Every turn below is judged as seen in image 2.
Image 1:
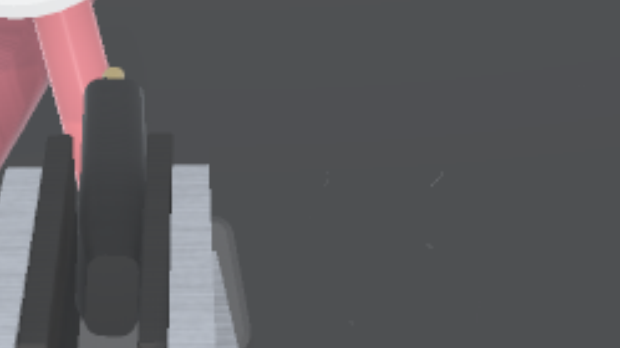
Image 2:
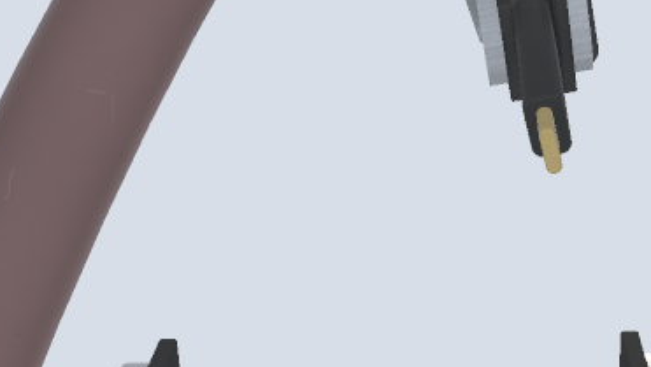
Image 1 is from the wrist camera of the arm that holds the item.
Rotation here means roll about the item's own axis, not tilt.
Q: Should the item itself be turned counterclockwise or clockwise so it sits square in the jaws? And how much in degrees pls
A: clockwise, 4°

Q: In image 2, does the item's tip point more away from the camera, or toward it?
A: toward
